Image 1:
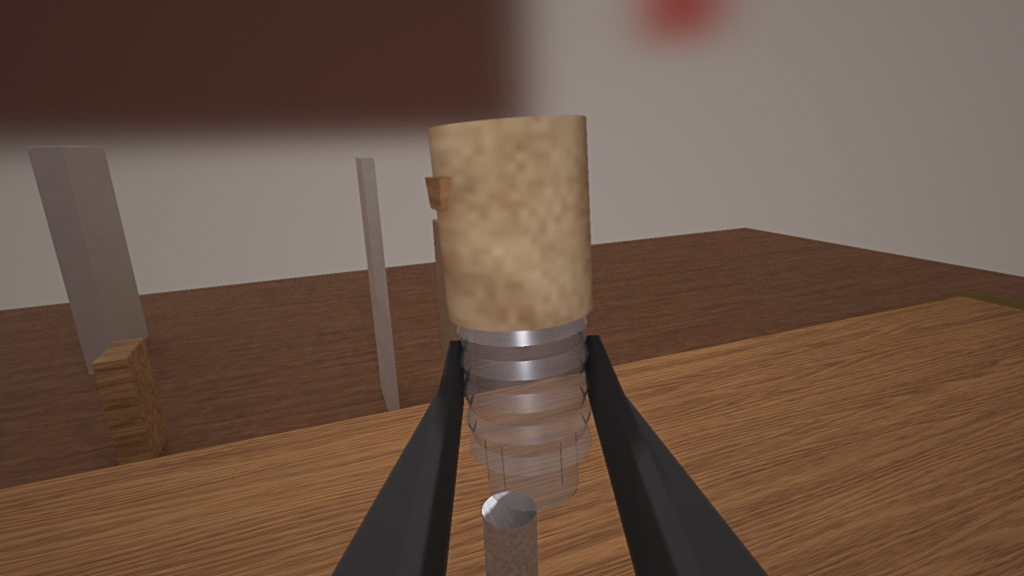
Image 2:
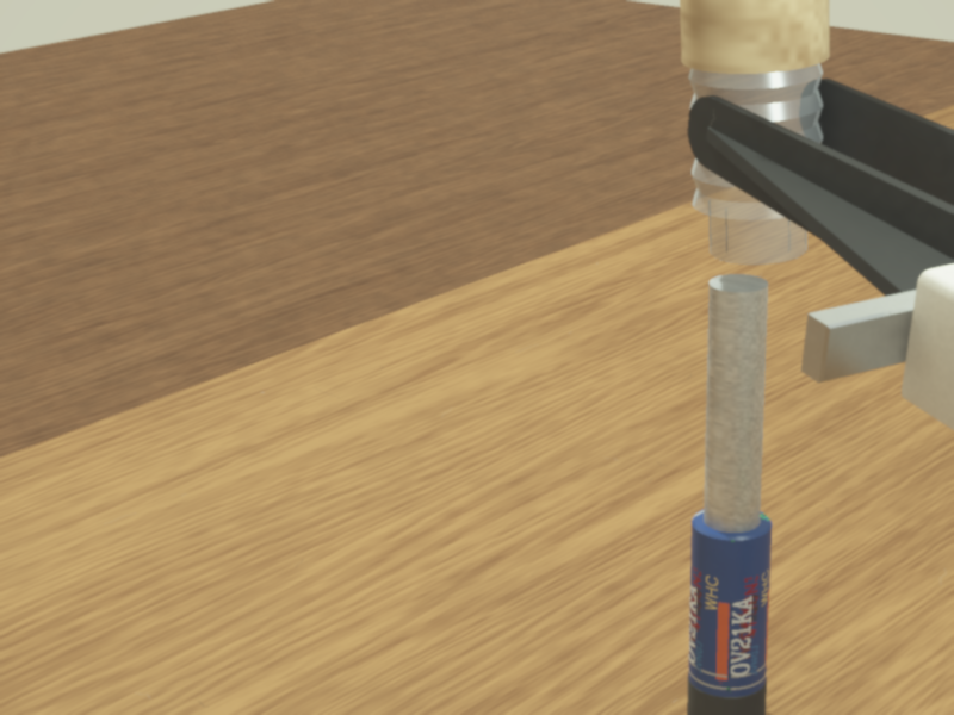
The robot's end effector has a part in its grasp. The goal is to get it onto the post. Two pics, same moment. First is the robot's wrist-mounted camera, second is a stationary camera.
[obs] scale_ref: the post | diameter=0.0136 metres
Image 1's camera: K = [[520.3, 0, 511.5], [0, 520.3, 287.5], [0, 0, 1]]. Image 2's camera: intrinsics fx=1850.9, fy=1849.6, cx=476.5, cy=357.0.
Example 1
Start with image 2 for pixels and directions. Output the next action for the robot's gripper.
Swing the part's tail end 3° right, pivoting on its lower end. Shift the part 4.2 mm left and 4.8 mm toward the camera. Then slide it straight on.
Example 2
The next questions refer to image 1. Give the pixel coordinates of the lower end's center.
(533, 482)
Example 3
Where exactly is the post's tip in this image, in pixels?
(509, 509)
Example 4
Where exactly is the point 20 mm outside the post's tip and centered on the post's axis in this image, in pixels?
(506, 437)
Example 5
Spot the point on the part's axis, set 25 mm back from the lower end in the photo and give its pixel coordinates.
(526, 389)
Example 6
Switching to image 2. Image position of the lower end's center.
(758, 250)
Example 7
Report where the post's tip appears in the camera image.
(738, 283)
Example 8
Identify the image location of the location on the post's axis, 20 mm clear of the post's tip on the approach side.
(741, 199)
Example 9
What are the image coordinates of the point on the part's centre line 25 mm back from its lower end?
(756, 145)
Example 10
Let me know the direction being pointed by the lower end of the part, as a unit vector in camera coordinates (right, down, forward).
[0.07, 0.93, 0.35]
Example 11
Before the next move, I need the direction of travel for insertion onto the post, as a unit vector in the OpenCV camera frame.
[0.02, 0.93, 0.35]
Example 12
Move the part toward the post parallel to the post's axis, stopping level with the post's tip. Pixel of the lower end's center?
(757, 277)
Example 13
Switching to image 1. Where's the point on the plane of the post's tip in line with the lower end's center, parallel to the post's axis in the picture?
(534, 504)
